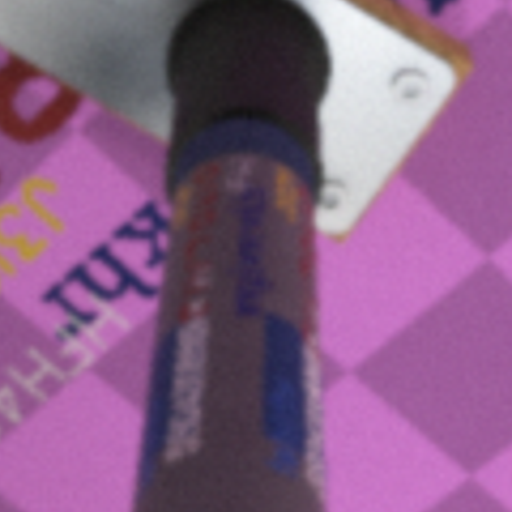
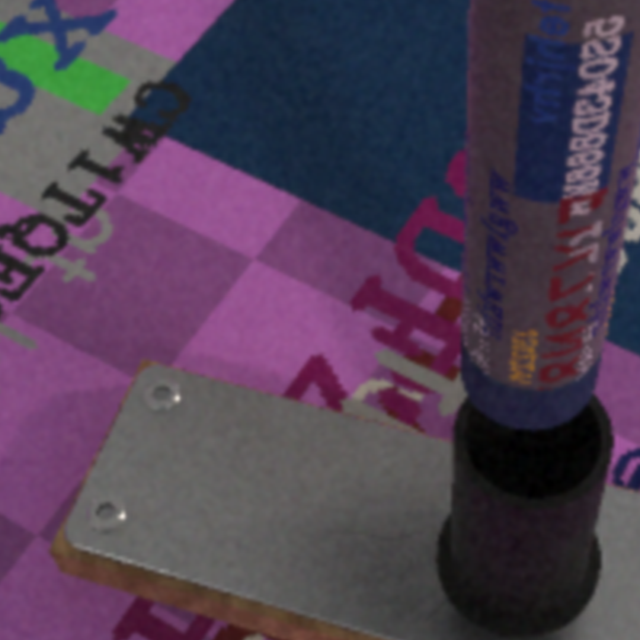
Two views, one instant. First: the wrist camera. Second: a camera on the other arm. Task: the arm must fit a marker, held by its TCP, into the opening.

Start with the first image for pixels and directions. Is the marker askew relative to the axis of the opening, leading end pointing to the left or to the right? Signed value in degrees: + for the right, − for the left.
0
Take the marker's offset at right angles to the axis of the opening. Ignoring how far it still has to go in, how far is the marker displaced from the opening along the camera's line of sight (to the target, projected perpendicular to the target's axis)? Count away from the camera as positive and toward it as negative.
-4 mm
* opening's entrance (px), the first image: x=243, y=180
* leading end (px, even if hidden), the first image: x=244, y=178
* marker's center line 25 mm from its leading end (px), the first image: x=239, y=289
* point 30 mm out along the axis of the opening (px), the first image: x=238, y=309
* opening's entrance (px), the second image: x=533, y=435
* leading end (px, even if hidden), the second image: x=528, y=373
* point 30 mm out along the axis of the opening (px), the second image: x=550, y=292
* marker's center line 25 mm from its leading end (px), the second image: x=542, y=244
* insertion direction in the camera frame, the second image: [0.01, 0.56, 0.83]
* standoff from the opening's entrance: 8 mm
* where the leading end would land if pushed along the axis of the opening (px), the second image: x=524, y=406
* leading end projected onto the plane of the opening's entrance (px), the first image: x=245, y=149
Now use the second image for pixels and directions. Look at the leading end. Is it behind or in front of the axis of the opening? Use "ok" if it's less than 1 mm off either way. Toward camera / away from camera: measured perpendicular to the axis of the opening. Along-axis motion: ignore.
behind
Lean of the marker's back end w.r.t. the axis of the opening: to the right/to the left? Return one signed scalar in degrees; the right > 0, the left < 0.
0
